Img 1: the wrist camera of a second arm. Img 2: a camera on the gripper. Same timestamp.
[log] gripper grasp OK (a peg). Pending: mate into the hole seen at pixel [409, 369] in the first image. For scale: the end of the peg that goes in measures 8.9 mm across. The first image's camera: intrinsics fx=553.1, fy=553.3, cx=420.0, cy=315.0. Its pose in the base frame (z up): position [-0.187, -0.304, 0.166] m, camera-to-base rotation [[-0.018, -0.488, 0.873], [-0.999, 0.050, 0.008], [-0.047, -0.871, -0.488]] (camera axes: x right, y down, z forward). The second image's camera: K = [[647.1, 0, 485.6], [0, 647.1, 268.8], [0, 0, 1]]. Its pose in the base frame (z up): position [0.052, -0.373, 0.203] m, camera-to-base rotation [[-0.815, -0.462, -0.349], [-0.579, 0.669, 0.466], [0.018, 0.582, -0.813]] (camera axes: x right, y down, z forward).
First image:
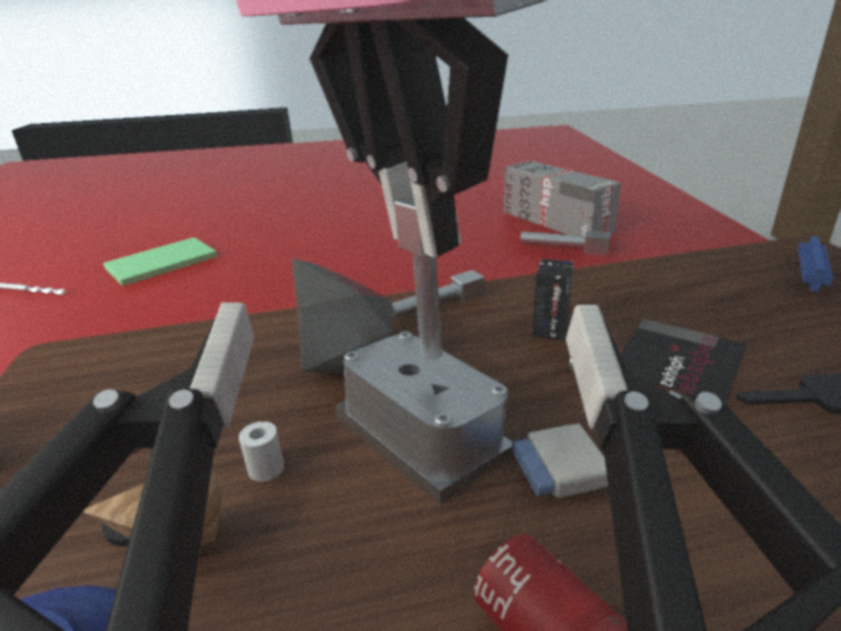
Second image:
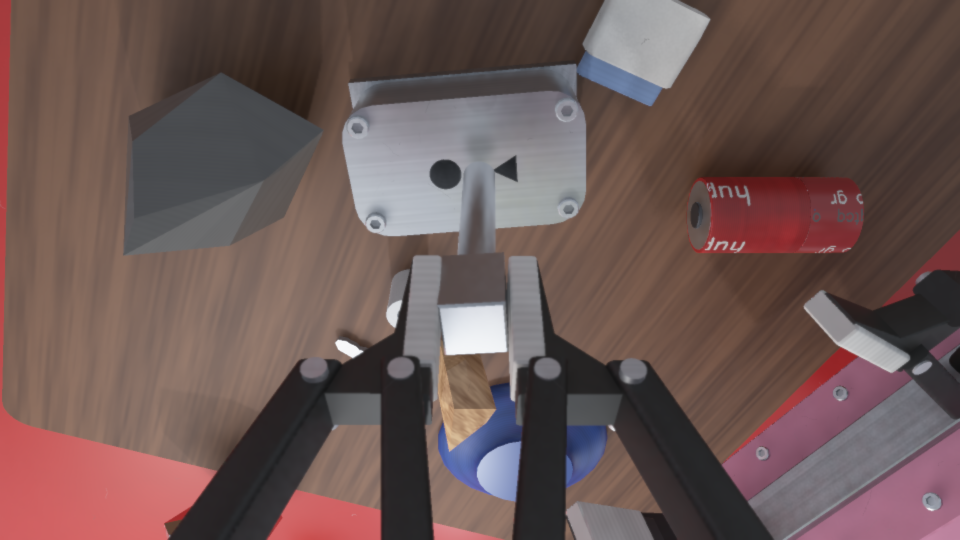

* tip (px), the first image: (431, 354)
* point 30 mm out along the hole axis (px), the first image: (410, 306)
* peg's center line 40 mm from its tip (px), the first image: (425, 264)
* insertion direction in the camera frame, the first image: [-0.02, 0.90, 0.44]
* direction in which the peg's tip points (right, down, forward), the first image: [0.07, 0.88, 0.48]
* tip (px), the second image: (479, 175)
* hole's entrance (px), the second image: (445, 174)
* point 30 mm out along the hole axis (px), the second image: (440, 219)
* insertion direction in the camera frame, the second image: [-0.01, -0.51, 0.86]
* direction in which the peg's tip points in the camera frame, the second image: [0.01, -0.59, 0.81]
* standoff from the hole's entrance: 11.0 mm
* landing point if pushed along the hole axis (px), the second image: (479, 161)
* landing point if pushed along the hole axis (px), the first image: (431, 377)
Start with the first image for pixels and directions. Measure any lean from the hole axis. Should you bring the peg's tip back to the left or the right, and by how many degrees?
The left, 5°
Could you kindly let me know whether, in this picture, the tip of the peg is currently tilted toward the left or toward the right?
The tip is tilted toward the right.
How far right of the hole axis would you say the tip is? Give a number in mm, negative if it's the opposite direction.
9.2
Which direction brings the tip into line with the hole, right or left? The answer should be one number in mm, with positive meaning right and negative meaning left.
-9.2
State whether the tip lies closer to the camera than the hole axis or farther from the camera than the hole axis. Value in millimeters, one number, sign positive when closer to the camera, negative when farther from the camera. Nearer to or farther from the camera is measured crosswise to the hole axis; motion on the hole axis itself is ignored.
5.6
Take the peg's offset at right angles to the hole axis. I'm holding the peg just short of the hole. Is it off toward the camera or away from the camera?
It's off toward the camera.
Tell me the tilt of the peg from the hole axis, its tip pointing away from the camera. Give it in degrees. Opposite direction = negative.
3
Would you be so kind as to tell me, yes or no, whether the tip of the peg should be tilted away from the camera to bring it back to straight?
No
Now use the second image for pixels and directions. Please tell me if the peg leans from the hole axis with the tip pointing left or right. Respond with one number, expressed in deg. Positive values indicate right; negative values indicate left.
1
